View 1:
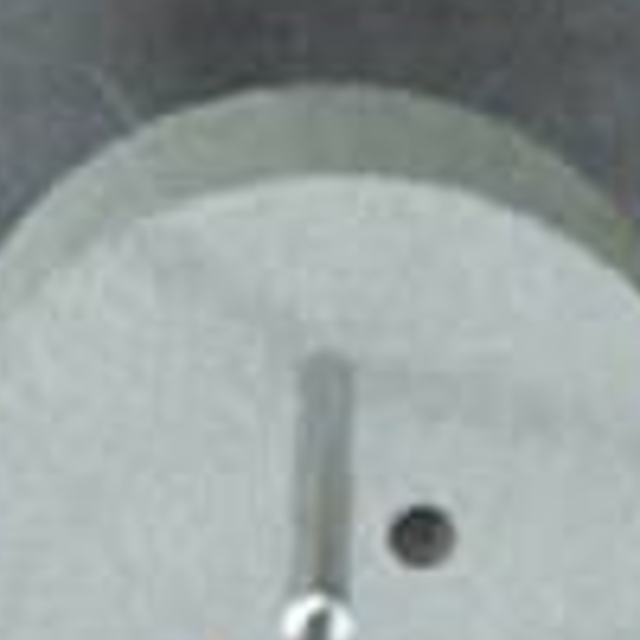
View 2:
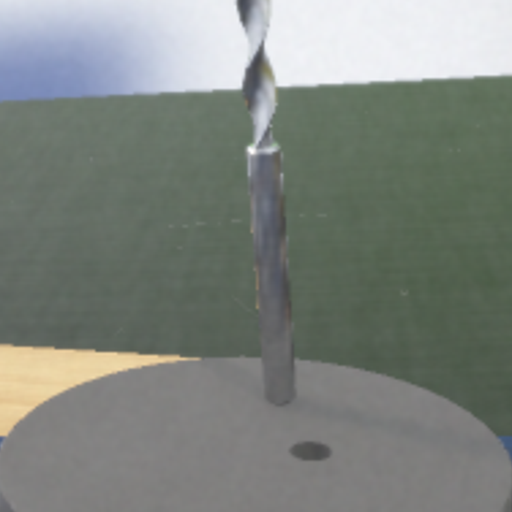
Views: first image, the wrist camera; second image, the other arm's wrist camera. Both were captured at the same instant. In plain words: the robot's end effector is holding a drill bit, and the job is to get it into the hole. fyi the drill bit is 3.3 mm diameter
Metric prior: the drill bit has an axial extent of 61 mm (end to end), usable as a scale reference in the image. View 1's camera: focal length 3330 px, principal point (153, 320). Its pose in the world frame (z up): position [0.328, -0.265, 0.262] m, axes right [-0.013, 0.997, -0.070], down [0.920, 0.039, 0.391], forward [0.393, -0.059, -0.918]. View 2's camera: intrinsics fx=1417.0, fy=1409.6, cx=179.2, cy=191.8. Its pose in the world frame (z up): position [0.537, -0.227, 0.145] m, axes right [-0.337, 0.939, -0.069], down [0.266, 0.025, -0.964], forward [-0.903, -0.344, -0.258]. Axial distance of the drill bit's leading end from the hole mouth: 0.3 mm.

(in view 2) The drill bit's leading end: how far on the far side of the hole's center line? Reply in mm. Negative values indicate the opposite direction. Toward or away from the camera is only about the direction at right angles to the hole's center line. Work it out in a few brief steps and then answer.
View 2: leading end at (280, 398), hole at (310, 451)
View 1: leading end at (326, 374), hole at (421, 537)
Let g be the gap along the axis, d the offset away from view 2's camera, and s the offset to the right in view 2
s ≈ -3.1 mm
In view 2 it looks 5.2 mm out along the axis: 0.9 g + 0.43 d + 0.01 s = 5.2
In view 1 it looks -10.1 mm out along the axis: 0.44 g - 0.9 d - 0.06 s = -10.1
Solving: g = 0.3 mm, d = 11.6 mm
So: 11.6
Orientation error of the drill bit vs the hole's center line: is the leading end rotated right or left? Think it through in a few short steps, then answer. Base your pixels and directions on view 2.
Leading end at (280, 398)
30 mm back along its center line: (261, 122)
If it were straight, that would be at (286, 116)
The difference has a component of 24.1 px left
At about 10.28 px/mm, that's 24.1 / 10.28 = 2.3 mm
Its tail end leans asin(2.3 / 30) = 4° that way, so its leading end points right
So: Right
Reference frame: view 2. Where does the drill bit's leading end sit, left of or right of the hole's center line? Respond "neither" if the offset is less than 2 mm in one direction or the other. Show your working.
Leading end at (280, 398), hole at (310, 451)
Gap along the axis ≈ 0.3 mm
Pushed straight in, it lands at (280, 401)
Its miss has a component of 31.3 px left
Scale that way ≈ 10.07 px/mm
Offset = 31.3 / 10.07 = 3.1 mm
So: Left
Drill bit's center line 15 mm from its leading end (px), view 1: (322, 504)
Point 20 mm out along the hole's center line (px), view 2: (316, 252)
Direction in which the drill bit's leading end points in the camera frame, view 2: [0.08, 0.94, 0.32]
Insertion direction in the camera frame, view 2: [0.00, 0.96, 0.26]
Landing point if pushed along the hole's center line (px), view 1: (326, 372)
